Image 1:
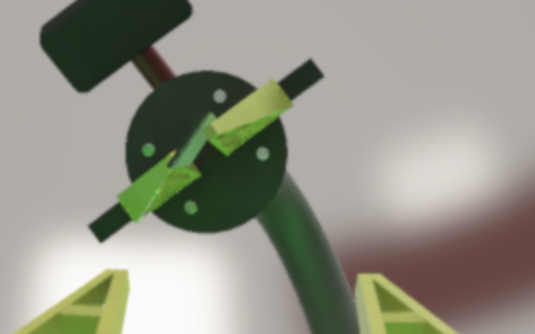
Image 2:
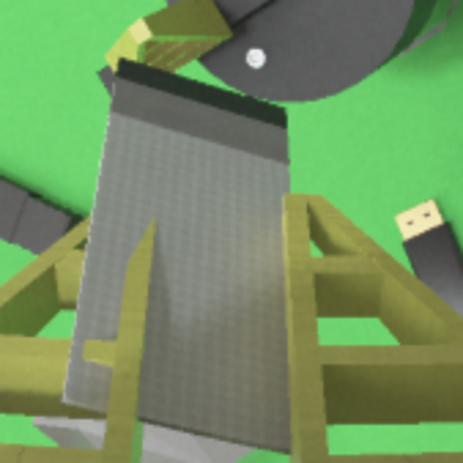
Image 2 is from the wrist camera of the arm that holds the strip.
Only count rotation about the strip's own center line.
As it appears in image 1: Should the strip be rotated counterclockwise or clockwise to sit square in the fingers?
Clockwise
